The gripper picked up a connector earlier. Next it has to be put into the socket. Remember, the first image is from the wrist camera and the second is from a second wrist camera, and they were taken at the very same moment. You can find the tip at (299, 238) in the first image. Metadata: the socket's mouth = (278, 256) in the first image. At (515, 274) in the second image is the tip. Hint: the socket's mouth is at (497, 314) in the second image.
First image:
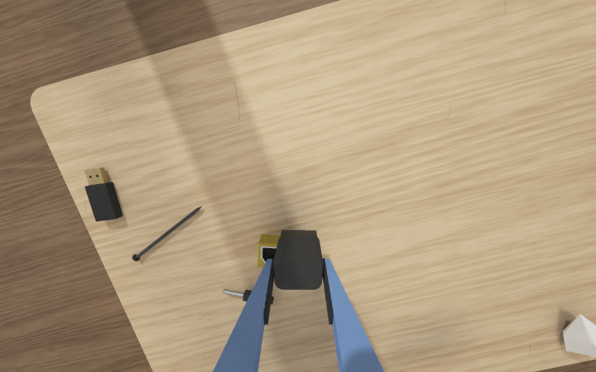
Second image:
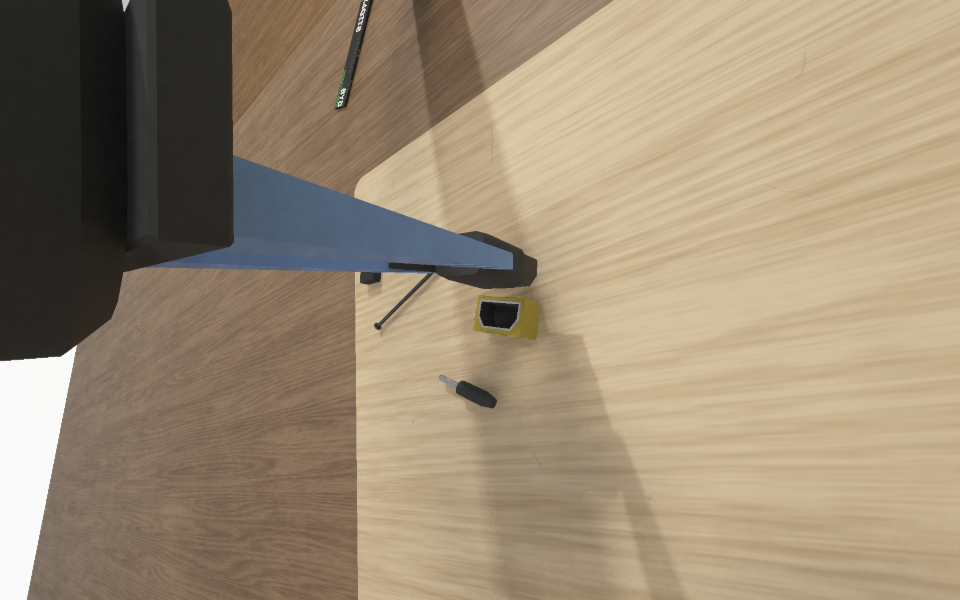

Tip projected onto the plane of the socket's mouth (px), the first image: (298, 232)
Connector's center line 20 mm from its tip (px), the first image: (298, 252)
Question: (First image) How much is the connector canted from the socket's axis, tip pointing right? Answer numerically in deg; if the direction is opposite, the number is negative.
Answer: 0
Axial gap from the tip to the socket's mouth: 9.9 mm
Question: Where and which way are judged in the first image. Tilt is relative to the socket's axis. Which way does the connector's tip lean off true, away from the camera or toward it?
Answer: Toward
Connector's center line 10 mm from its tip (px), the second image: (504, 270)
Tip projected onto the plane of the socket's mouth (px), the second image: (526, 278)
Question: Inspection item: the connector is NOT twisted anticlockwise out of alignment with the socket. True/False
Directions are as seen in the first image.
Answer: False
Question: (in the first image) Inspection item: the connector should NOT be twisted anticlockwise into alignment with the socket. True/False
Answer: True
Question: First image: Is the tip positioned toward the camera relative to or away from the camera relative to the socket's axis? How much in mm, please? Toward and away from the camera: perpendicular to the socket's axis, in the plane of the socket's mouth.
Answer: Toward, 20.5 mm
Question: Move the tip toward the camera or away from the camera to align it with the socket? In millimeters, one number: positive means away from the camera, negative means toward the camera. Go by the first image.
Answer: +20.5
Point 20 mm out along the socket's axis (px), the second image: (474, 309)
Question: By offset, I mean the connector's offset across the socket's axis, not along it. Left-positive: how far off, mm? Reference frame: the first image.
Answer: -13.7 mm
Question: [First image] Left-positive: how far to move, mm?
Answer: 13.7 mm
